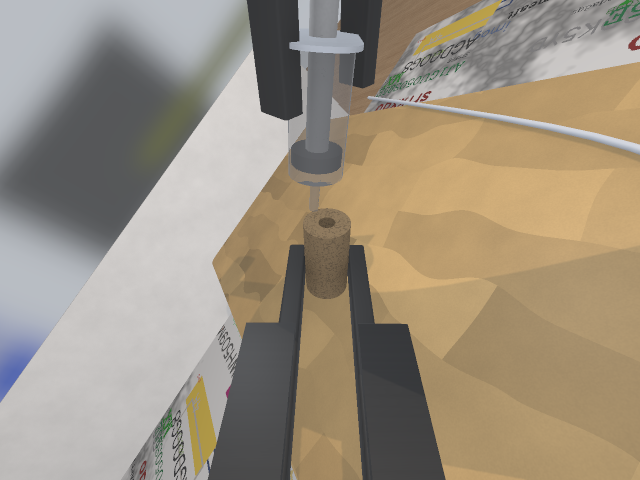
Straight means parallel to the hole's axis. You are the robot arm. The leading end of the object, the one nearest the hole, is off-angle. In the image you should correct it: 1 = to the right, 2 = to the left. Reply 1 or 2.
1
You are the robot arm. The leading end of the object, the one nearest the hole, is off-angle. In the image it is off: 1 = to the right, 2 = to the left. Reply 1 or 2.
2
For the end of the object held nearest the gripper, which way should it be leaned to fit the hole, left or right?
left
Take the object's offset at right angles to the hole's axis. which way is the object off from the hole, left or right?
left
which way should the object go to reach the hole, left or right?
right
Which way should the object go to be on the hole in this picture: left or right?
right
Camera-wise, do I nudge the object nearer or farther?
nearer
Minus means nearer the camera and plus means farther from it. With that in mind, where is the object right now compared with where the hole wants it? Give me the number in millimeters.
+4.6 mm
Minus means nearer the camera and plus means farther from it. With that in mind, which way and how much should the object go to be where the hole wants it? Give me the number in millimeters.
-4.6 mm
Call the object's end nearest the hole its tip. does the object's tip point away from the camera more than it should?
no
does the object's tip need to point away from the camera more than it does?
yes
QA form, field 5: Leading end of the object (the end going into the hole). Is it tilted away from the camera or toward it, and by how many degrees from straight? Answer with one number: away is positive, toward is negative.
-4°
